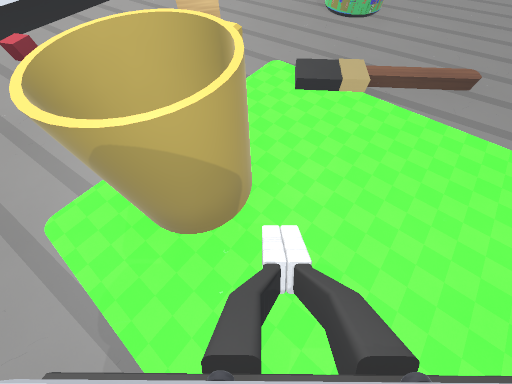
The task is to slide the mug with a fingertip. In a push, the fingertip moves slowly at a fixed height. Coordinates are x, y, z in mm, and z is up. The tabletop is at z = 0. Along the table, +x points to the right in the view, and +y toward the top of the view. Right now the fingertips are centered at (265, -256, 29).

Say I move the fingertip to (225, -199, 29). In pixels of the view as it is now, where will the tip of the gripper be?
(211, 153)

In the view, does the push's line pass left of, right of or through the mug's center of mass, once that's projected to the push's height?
Right of it

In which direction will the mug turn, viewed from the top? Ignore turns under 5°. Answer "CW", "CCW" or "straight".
CCW

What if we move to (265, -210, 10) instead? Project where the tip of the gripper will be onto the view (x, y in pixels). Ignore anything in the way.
(273, 182)

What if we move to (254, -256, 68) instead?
(255, 203)

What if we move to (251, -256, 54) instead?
(248, 219)

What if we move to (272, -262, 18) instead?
(291, 256)

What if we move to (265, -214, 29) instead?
(275, 170)
